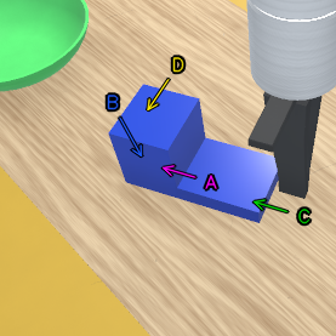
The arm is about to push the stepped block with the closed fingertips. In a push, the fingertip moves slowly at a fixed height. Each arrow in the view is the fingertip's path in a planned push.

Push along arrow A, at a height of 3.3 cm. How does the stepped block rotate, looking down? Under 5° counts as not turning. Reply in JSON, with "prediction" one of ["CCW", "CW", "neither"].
{"prediction": "CW"}
